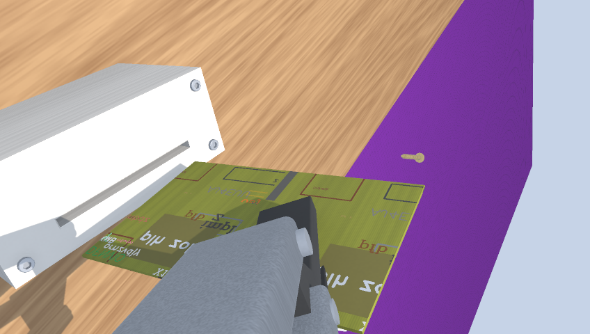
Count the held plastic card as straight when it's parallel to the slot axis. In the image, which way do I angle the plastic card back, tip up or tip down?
Tip up

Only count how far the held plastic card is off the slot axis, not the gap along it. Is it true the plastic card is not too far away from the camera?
Yes

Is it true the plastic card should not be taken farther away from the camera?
No

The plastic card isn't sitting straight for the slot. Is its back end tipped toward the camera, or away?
Away

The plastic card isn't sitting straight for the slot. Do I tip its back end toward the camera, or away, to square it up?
Toward

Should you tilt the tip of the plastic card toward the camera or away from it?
away

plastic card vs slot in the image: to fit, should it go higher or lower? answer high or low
high

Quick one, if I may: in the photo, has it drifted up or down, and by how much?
Down, 6.1 mm
